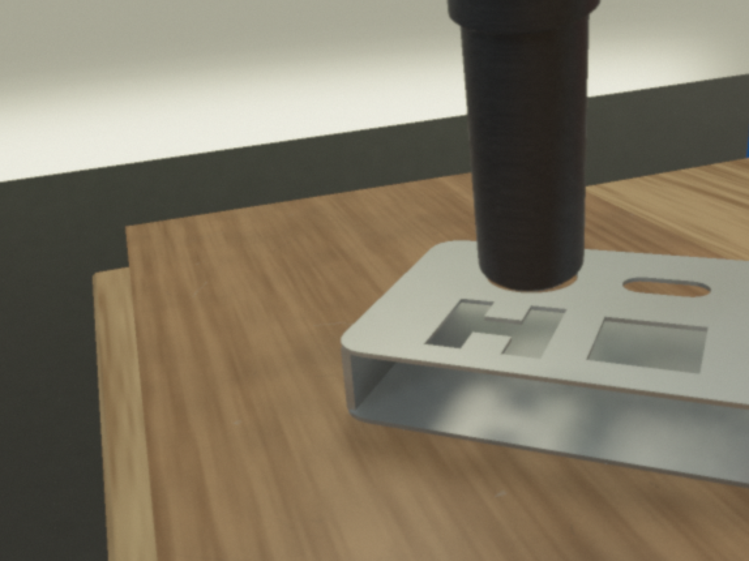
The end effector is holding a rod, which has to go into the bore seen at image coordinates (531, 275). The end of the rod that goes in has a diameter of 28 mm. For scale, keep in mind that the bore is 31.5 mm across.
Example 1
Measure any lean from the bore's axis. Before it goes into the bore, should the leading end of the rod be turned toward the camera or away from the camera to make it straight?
toward

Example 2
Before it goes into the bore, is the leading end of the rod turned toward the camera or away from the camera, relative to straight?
away

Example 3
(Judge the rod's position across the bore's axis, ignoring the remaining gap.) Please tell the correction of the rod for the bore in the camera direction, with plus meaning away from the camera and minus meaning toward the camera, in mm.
+61.7 mm

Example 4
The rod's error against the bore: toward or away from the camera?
Toward

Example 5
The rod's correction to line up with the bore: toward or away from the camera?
Away
